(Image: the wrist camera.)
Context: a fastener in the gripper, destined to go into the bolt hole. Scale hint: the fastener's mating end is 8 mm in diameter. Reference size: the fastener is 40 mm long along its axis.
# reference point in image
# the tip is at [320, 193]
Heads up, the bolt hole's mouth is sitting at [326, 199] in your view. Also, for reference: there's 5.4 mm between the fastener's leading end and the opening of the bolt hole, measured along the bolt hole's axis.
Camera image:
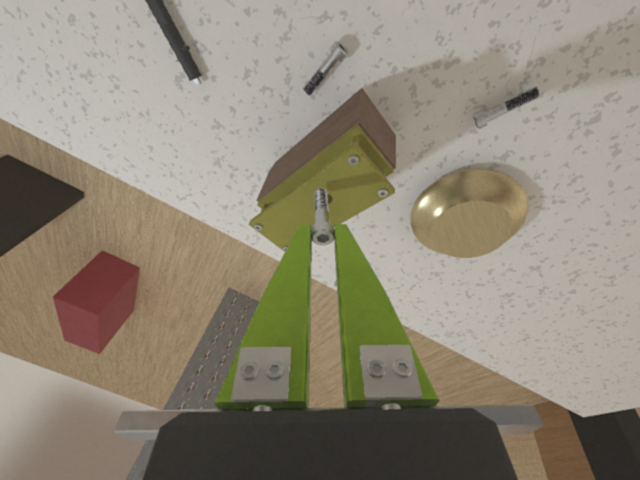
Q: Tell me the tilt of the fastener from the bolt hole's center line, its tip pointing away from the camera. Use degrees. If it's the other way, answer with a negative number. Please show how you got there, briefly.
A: If it were straight, the fastener would be seen about 38° from end-on
It's seen about 36° from end-on
Its back end leans 38 - 36 = 2° closer to the camera, so its tip points farther from the camera
So: 2

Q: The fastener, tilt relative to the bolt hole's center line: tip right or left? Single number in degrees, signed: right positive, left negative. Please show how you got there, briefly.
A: Tip at [320, 193]
30 mm back along its center line: [322, 225]
If it were straight, that would be at [314, 226]
The difference has a component of 8.0 px right
At about 1.83 px/mm, that's 8.0 / 1.83 = 4.4 mm
Its back end leans asin(4.4 / 30) = 8° that way, so its tip points left
So: -8

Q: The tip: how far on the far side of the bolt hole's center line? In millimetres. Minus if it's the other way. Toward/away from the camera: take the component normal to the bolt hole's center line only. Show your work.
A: Tip at [320, 193], bolt hole at [326, 199]
Gap along the axis ≈ 5.4 mm
Pushed straight in, it lands at [322, 187]
Its miss has a component of 10.1 px closer to the camera
Scale that way ≈ 1.25 px/mm
Offset = 10.1 / 1.25 = 8.1 mm
So: -8.1

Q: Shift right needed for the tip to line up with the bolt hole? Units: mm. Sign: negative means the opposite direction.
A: 4.1

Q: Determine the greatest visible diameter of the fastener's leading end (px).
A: 12

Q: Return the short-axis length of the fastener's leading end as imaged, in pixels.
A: 10

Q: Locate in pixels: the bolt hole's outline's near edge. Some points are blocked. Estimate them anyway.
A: [327, 193]

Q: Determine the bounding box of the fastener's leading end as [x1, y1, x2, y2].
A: [314, 188, 327, 198]

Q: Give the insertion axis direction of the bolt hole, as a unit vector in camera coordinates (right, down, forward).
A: [0.12, -0.72, 0.69]

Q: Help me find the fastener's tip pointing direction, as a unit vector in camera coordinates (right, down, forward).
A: [-0.03, -0.71, 0.71]

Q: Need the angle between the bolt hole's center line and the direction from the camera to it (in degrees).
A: 39
